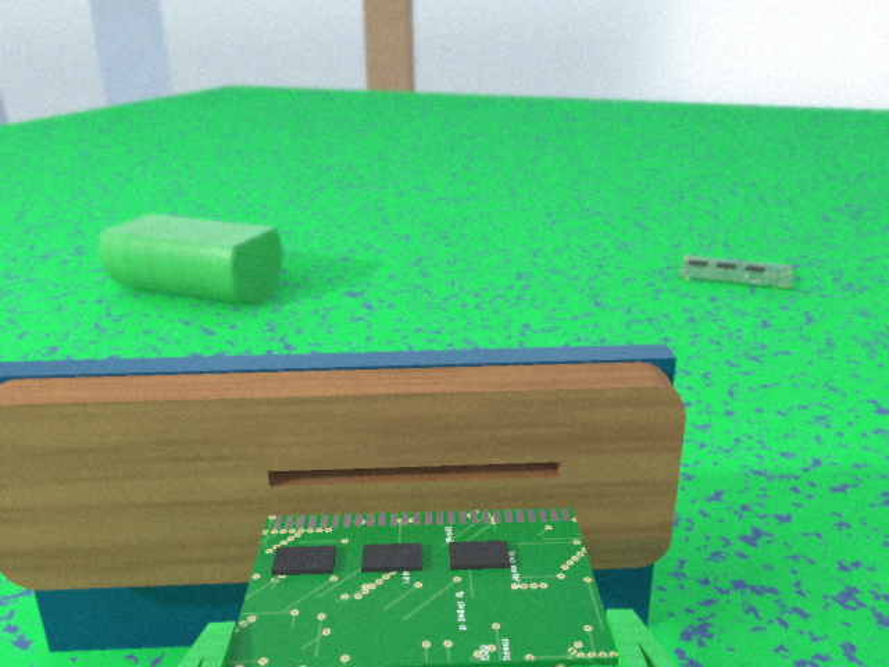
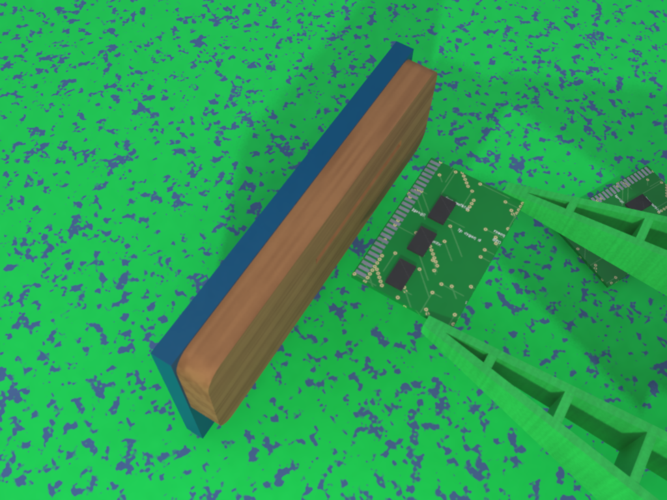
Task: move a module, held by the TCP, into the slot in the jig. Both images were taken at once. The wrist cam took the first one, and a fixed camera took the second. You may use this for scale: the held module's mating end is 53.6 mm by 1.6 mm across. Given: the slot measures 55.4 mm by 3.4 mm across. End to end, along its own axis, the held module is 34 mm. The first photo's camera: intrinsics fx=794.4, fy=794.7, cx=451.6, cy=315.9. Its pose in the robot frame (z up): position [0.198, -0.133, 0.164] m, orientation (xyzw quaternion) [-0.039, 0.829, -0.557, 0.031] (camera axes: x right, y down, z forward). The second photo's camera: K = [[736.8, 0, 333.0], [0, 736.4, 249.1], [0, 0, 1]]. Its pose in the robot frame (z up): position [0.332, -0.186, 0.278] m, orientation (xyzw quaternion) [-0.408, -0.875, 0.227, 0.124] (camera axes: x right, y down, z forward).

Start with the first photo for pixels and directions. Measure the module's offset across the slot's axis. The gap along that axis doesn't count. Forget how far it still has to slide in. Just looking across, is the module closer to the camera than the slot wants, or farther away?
farther away
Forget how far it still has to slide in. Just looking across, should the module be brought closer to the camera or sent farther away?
closer
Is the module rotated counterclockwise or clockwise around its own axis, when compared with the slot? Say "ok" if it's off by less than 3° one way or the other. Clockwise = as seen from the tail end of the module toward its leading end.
ok
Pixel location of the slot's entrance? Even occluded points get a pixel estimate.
[415, 474]
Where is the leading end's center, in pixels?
[421, 514]
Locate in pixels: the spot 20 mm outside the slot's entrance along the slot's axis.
[416, 541]
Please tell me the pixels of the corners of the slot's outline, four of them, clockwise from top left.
[267, 471], [561, 461], [560, 477], [269, 486]
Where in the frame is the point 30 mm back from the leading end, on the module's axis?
[423, 643]
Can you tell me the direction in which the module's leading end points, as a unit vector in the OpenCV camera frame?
[-0.05, -0.38, 0.93]
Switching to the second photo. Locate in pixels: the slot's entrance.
[360, 199]
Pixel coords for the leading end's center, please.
[393, 214]
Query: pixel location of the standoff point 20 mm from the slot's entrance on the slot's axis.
[414, 227]
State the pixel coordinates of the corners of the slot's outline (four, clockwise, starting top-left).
[401, 139], [400, 145], [315, 264], [315, 259]
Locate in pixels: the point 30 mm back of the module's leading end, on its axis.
[476, 257]
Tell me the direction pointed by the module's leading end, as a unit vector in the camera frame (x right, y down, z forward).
[-0.86, -0.46, 0.23]
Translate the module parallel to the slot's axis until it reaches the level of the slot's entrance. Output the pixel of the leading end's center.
[362, 198]
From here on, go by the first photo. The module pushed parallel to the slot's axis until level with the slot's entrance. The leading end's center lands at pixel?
[420, 477]
